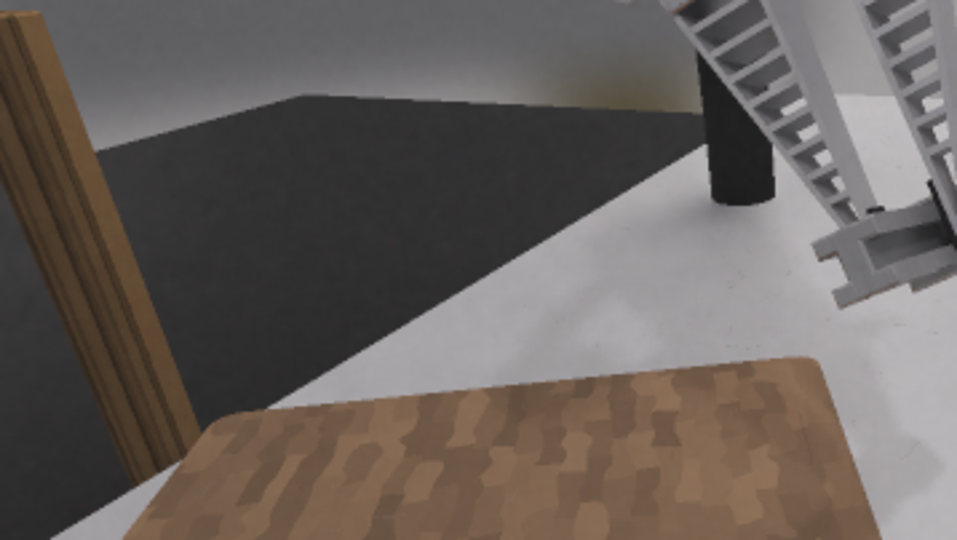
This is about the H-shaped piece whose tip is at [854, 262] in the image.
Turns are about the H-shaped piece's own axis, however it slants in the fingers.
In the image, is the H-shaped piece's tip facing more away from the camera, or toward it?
toward
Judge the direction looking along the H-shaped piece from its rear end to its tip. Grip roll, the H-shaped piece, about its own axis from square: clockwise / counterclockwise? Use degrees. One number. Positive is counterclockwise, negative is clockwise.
0
